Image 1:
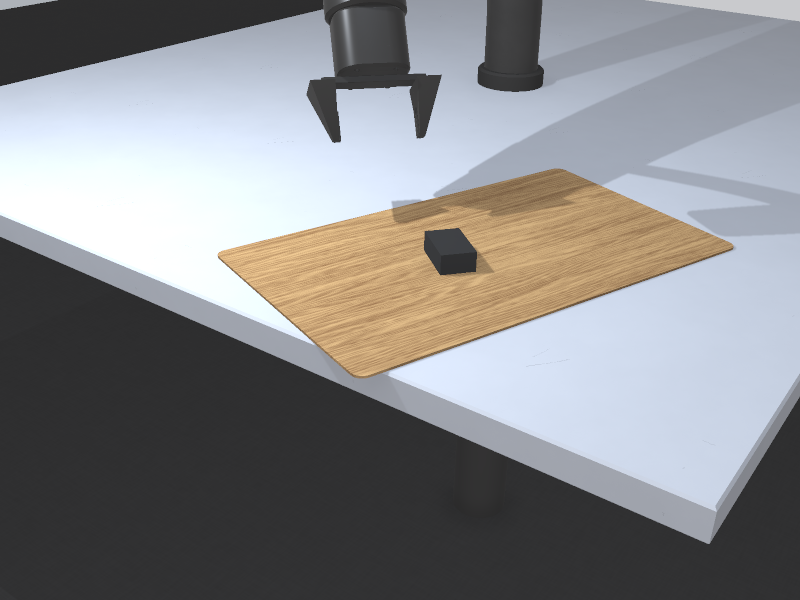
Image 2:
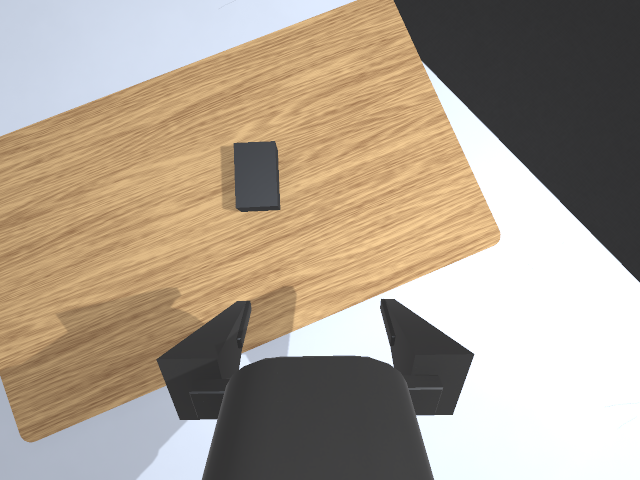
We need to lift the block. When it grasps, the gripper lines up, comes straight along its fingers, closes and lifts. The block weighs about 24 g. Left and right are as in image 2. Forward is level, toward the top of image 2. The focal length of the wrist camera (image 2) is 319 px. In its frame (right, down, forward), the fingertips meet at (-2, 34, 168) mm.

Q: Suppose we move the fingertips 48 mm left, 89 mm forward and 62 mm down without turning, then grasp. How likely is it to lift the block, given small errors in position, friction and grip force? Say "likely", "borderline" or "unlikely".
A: borderline
